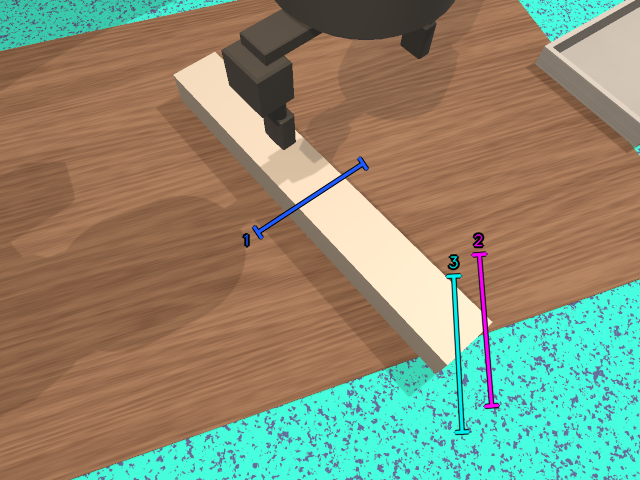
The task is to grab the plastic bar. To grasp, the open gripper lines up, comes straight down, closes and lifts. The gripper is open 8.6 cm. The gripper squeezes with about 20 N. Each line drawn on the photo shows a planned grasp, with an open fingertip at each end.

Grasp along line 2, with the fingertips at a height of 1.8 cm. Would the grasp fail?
Yes.
